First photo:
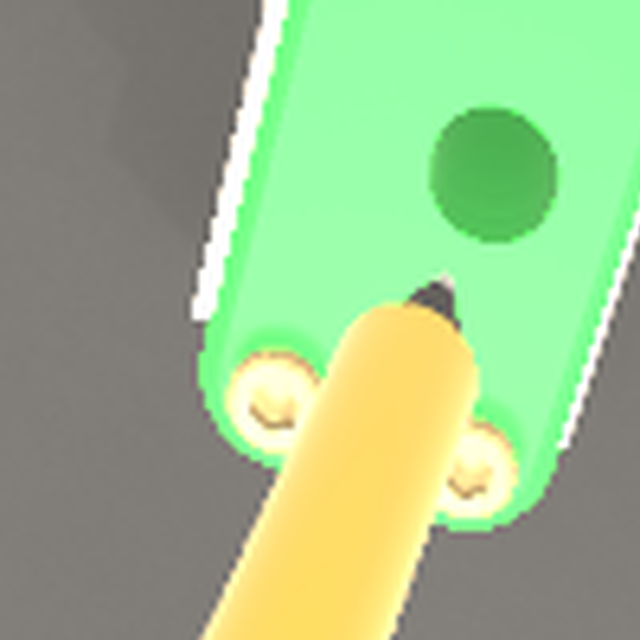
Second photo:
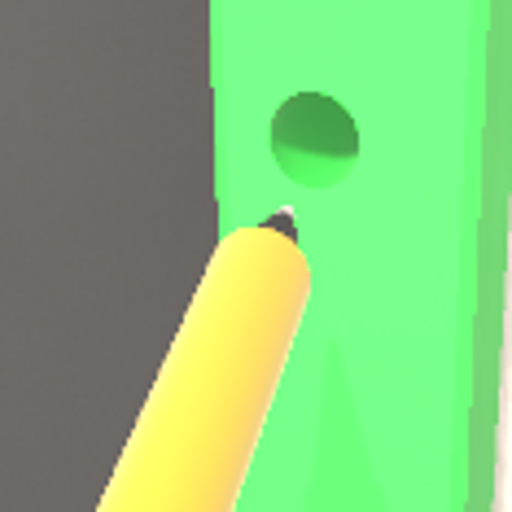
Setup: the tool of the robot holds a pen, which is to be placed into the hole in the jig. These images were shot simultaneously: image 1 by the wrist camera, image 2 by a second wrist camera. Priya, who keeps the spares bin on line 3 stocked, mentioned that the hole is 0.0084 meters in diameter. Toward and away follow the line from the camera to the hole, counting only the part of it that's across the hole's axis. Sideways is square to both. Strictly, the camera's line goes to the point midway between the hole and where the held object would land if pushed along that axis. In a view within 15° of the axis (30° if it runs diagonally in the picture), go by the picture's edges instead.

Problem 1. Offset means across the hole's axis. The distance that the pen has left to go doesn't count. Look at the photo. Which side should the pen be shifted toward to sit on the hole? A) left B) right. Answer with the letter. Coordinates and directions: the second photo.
A
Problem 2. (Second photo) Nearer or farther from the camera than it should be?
nearer
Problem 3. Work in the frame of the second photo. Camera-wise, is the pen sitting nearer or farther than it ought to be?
nearer
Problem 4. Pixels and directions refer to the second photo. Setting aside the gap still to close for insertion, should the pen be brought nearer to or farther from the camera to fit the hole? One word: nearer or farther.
farther
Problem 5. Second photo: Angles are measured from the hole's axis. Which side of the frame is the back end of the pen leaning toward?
Right
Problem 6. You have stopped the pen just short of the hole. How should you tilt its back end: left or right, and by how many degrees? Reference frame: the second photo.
Left, 3°
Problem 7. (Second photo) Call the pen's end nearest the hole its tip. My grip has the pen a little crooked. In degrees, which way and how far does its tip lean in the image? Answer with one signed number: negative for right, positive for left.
3°
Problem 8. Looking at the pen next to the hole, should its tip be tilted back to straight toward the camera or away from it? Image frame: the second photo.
Its tip should be tilted back toward the camera.
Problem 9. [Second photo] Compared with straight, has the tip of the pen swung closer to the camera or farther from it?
farther
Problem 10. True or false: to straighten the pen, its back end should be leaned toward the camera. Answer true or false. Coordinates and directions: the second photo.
false
